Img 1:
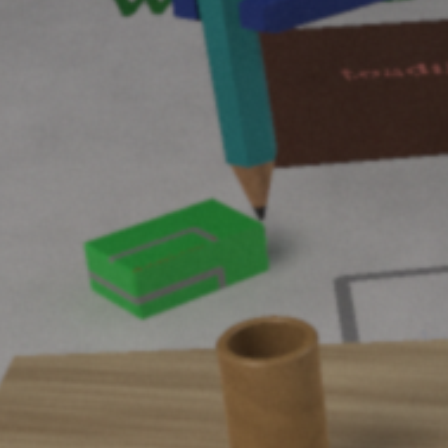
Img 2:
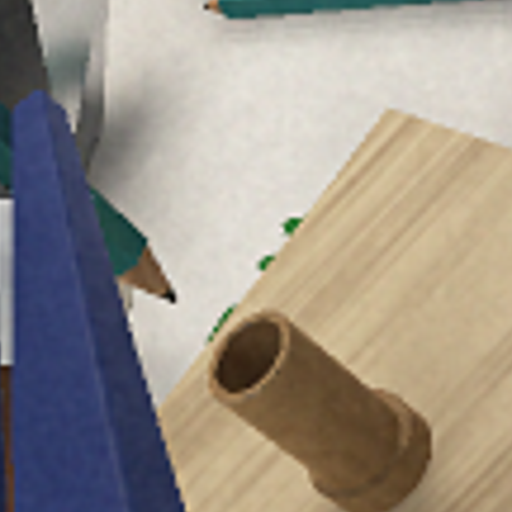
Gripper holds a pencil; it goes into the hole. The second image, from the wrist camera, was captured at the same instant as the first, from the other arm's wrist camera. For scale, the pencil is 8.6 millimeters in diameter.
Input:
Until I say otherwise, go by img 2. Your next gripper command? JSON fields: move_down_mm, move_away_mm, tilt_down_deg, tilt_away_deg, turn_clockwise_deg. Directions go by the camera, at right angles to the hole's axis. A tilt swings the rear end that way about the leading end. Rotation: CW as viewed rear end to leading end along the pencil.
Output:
{"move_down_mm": -0.4, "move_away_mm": 4.9, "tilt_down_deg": 2, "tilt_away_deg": -1, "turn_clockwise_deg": 0}
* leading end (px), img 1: (261, 219)
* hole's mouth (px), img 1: (267, 338)
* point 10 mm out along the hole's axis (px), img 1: (260, 284)
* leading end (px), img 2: (175, 300)
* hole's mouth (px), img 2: (247, 355)
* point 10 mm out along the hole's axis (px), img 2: (205, 321)
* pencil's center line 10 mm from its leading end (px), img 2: (129, 259)
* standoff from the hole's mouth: 19.5 mm
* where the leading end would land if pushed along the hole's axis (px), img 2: (261, 369)
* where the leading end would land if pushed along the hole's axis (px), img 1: (274, 324)

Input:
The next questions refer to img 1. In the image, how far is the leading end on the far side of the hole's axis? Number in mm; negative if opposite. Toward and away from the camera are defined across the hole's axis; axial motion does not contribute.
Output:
4.7

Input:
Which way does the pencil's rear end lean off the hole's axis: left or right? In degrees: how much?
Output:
2.3° left

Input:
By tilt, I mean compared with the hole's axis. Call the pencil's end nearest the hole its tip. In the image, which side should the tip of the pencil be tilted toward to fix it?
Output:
Left
